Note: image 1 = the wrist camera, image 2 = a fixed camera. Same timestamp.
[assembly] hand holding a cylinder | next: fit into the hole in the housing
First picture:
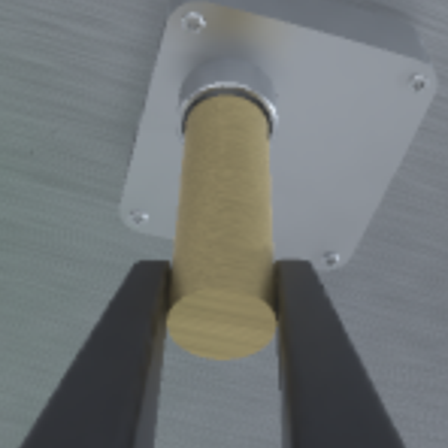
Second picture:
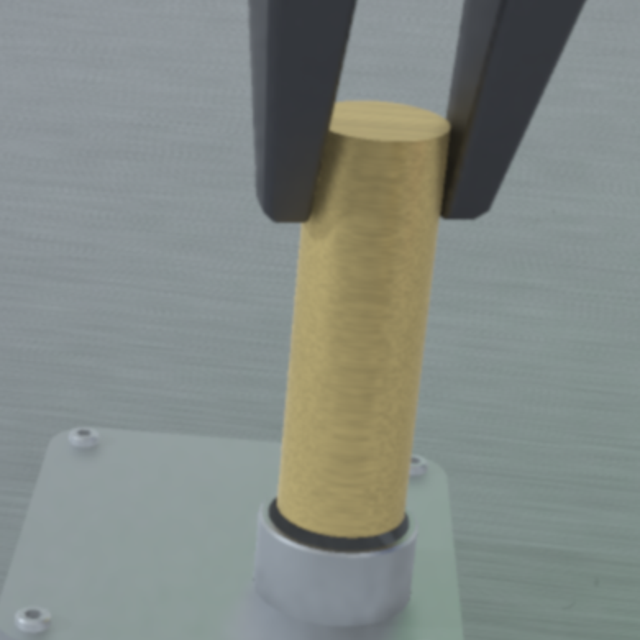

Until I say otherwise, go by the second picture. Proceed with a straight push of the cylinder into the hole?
Yes. It's lined up and straight, so slide it straight in.
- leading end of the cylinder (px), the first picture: (226, 130)
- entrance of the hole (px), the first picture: (226, 127)
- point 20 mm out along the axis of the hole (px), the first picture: (225, 183)
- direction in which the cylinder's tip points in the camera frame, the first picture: [0.01, -0.65, 0.76]
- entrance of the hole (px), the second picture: (338, 516)
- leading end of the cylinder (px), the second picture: (340, 506)
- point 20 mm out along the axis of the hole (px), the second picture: (351, 387)
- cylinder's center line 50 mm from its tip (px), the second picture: (375, 167)
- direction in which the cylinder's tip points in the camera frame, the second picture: [-0.06, 0.91, 0.42]
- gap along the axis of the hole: 1.9 mm
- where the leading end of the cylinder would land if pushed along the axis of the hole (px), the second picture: (339, 518)
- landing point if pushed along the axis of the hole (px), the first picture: (226, 125)
